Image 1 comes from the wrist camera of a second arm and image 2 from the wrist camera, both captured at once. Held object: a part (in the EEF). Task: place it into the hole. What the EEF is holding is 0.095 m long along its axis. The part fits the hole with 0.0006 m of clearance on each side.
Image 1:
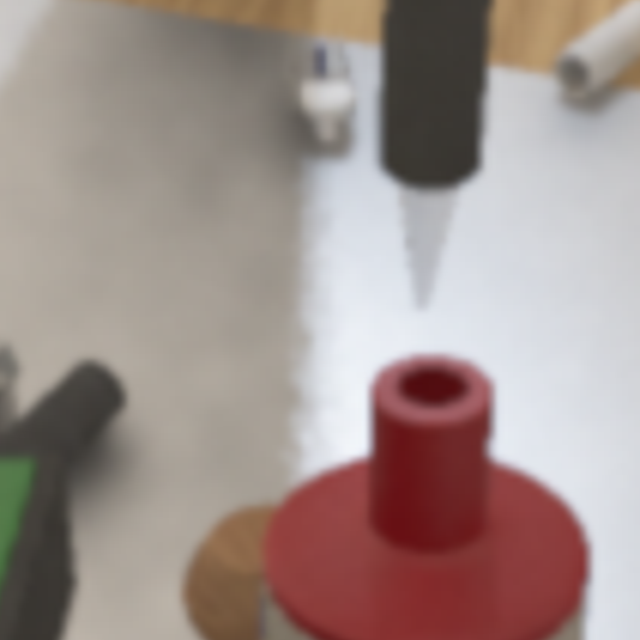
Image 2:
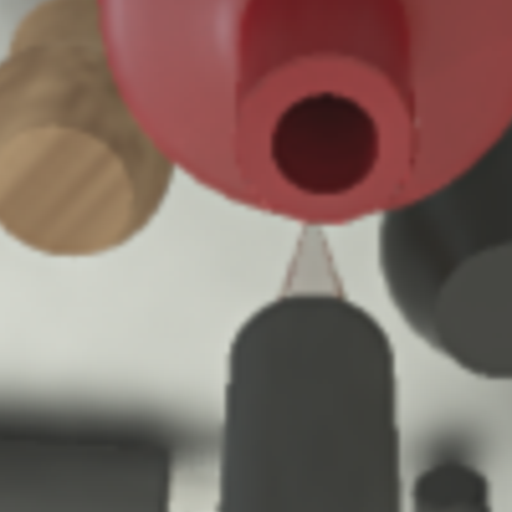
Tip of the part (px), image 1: (421, 308)
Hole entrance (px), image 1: (432, 386)
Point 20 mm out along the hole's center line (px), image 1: (437, 254)
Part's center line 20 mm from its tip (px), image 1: (428, 170)
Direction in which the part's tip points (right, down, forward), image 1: [-0.05, 0.82, 0.57]
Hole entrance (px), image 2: (325, 145)
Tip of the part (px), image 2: (312, 230)
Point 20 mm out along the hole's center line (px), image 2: (326, 264)
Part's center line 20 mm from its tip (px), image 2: (311, 358)
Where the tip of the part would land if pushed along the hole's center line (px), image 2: (312, 169)
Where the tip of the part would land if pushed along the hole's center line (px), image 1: (419, 378)

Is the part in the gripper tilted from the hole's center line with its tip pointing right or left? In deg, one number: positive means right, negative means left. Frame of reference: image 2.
0

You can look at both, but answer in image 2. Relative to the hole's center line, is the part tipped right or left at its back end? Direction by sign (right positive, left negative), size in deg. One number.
0

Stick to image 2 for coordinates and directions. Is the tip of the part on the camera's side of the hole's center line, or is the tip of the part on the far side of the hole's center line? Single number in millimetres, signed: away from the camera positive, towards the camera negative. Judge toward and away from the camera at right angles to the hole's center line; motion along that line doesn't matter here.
2.3

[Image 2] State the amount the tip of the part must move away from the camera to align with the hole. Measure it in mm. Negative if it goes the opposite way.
-2.3
